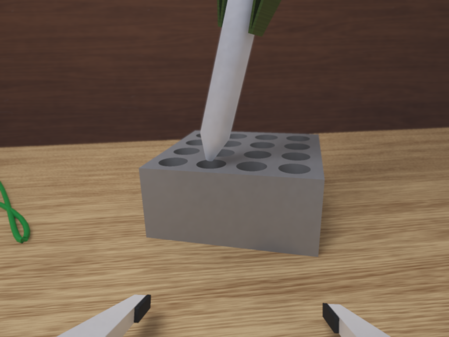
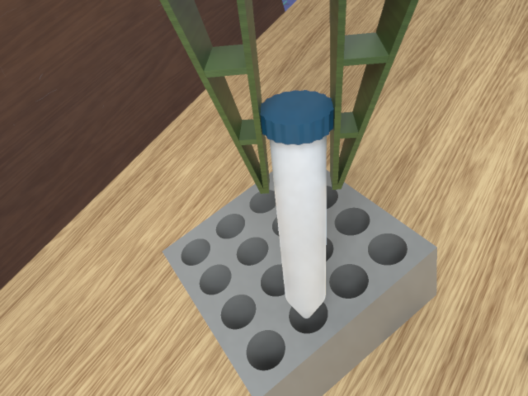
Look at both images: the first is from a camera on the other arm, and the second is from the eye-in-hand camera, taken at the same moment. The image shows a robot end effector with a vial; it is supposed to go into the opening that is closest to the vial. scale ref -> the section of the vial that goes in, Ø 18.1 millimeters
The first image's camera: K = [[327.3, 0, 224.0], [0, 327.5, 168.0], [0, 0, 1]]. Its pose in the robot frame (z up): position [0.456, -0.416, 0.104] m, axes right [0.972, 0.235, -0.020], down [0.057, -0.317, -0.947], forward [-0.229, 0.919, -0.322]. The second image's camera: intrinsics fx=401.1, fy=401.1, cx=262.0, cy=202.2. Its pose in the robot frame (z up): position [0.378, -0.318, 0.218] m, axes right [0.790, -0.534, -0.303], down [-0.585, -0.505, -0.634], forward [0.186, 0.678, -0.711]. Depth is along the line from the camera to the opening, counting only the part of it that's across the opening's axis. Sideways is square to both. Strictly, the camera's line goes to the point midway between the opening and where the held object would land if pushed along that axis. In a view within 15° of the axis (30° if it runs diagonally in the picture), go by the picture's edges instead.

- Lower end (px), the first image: [209, 159]
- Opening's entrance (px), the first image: [211, 163]
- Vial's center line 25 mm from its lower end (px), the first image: [217, 122]
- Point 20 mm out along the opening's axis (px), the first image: [210, 133]
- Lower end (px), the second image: [306, 314]
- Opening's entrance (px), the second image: [308, 314]
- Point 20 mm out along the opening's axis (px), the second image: [298, 294]
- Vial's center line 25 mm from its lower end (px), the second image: [304, 280]
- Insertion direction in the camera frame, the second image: [0.30, 0.63, 0.71]
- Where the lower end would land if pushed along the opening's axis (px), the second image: [307, 316]
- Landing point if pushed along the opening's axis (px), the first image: [209, 164]
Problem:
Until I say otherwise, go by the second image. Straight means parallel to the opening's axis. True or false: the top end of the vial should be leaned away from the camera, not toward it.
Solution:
False
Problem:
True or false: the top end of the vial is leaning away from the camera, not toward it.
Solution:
True
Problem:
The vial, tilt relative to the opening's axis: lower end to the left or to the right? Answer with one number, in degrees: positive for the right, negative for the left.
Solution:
-14
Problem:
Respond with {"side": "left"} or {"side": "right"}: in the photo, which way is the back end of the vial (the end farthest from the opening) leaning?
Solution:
{"side": "right"}
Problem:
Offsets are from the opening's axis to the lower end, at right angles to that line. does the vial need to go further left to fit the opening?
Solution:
no
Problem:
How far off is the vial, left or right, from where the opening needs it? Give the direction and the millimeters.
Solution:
0.7 mm left
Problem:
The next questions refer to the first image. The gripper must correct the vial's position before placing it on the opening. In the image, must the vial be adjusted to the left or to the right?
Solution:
To the right
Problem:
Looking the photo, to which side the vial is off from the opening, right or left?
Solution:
Left
